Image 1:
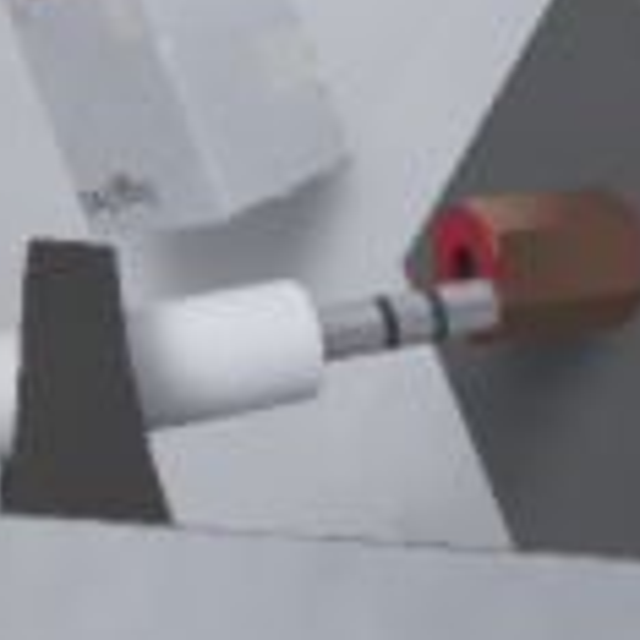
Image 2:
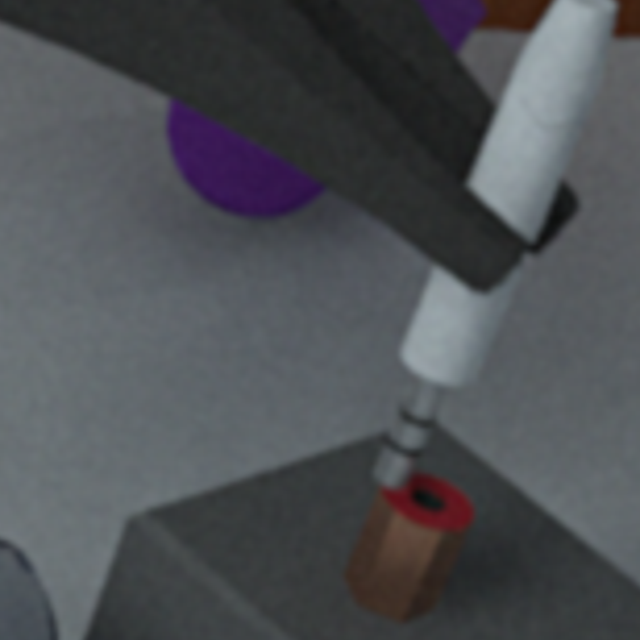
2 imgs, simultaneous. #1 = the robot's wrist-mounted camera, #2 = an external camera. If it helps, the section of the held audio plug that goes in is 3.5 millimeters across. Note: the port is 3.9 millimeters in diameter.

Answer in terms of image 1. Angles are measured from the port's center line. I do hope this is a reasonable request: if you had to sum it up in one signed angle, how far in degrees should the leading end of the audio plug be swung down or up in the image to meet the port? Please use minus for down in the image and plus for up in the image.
-3°

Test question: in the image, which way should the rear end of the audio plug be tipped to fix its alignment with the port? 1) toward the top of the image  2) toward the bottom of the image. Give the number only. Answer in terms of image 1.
1

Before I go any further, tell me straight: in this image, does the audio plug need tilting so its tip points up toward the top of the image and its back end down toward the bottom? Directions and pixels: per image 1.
No

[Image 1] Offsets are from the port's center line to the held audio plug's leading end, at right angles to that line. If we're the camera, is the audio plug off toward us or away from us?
toward us

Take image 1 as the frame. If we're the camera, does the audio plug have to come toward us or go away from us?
away from us

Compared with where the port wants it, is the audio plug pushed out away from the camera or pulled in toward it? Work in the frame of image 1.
Pulled in

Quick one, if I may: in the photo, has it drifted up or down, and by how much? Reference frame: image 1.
Down, 2.2 mm

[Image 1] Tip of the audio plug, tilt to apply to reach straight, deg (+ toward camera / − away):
-2°
